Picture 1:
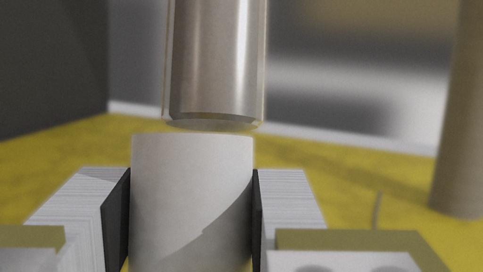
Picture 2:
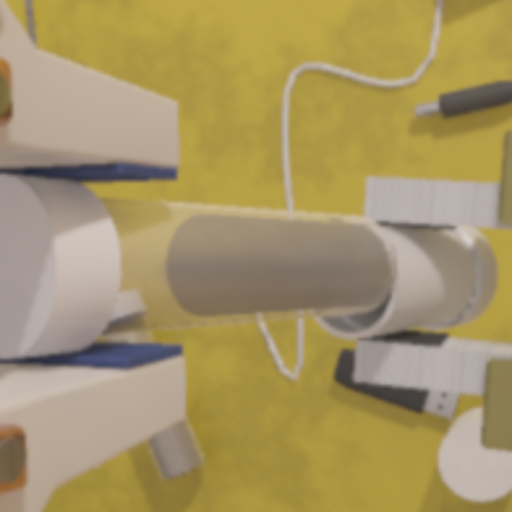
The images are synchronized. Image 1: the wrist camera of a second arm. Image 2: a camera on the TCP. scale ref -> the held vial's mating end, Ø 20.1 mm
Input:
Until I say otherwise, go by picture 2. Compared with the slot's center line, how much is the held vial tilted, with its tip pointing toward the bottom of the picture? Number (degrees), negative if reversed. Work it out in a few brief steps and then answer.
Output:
Tip at (358, 265)
50 mm back along its center line: (180, 265)
If it were straight, that would be at (189, 273)
The difference has a component of 8.7 px toward the top of the picture
At about 6.24 px/mm, that's 8.7 / 6.24 = 1.4 mm
Its tail end leans asin(1.4 / 50) = 2° that way, so its tip points toward the bottom of the picture
Answer: 2
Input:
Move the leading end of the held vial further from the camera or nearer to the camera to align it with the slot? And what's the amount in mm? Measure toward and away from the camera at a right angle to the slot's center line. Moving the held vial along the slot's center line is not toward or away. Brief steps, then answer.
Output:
Picture 2: tip at (358, 265), slot at (348, 282)
Picture 1: tip at (212, 126), slot at (193, 137)
Let g be the gap along the axis, d the offset away from picture 2's camera, and s the offset downward in picture 2
s ≈ -3.4 mm
In picture 2 it looks -2.3 mm out along the axis: 0.55 g + 0.84 d + 0.01 s = -2.3
In picture 1 it looks 2.3 mm out along the axis: 1.0 g - 0.06 d = 2.3
Solving: g = 2.1 mm, d = -4.0 mm
Answer: 4.0 mm further
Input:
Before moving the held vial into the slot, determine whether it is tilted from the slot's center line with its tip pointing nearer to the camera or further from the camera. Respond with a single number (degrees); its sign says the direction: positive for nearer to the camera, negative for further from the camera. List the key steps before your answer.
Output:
If it were straight, the held vial would be seen about 33° from end-on
It's seen about 35° from end-on
Its tail end leans 35 - 33 = 2° further from the camera, so its tip points nearer to the camera
Answer: 2
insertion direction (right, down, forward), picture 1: [-0.01, 1.00, -0.07]
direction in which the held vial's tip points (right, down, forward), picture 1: [-0.04, 0.99, -0.11]
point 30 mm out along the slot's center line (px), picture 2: (259, 289)
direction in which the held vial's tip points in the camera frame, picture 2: [0.59, -0.03, 0.81]
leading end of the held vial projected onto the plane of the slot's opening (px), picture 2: (363, 264)
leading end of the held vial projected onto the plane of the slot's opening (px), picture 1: (212, 136)
